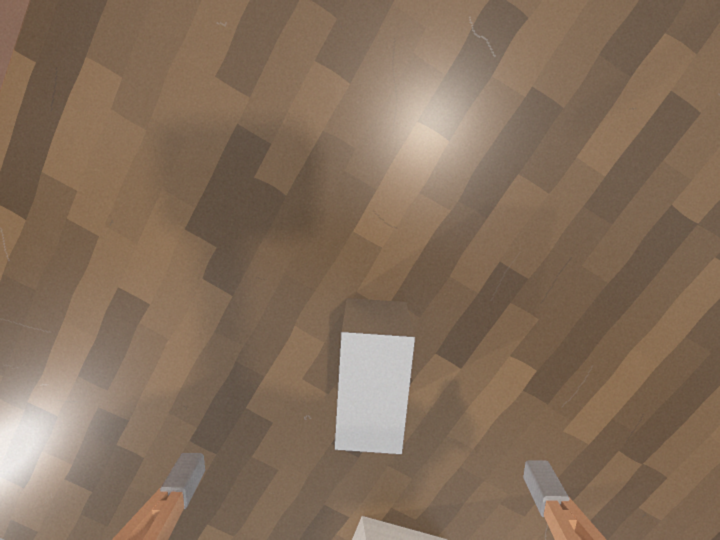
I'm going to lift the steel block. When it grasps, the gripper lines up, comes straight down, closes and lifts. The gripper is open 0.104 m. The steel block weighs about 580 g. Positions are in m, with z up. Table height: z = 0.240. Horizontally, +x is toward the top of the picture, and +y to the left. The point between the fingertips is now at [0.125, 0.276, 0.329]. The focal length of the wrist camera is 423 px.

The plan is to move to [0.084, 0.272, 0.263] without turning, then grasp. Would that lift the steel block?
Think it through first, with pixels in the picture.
Open fingertips: [270, 437] and [477, 441]
Their height above the table: 0.023 m
Way in: clear.
Between the pads: nothing. They close 0.005 m to the side of it.
Answer: No.

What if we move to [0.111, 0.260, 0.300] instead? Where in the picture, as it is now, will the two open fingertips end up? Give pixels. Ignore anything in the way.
[274, 438] and [534, 444]

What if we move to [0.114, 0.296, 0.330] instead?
[147, 490] and [461, 497]
